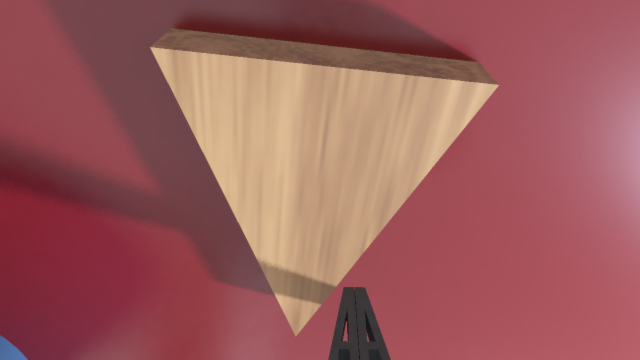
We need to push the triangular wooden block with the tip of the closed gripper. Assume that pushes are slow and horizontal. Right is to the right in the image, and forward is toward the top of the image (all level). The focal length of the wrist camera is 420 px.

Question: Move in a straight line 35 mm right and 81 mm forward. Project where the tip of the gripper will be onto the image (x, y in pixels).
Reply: (544, 29)

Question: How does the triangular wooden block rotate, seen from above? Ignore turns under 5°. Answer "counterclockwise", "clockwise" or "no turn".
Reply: no turn
